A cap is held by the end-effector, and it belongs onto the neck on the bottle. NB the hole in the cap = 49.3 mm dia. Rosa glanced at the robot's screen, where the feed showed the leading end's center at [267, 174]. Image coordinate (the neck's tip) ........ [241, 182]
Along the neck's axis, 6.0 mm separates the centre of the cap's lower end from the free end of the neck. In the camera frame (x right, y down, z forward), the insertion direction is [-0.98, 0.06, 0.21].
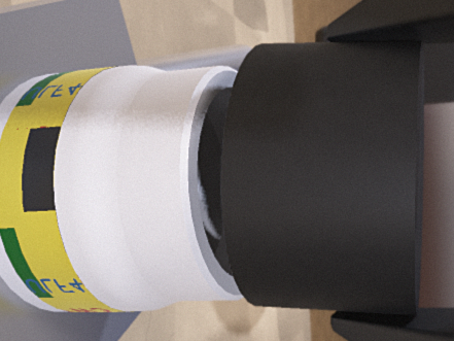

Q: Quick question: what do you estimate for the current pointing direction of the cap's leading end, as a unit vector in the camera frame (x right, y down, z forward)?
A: [-0.99, -0.02, 0.15]
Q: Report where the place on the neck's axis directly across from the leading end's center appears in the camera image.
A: [268, 180]
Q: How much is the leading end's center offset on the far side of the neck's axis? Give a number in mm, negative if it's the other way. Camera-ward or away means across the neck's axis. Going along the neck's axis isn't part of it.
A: -0.8
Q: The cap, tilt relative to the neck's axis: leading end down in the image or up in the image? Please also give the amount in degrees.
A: Up, 4.4°
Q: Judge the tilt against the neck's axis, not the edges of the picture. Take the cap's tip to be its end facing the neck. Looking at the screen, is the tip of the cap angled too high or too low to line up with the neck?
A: Too high
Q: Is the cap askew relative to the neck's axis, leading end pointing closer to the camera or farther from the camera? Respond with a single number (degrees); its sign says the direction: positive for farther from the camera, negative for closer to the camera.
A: -3.4
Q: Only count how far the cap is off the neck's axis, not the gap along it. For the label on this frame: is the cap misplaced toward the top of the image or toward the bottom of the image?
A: Top
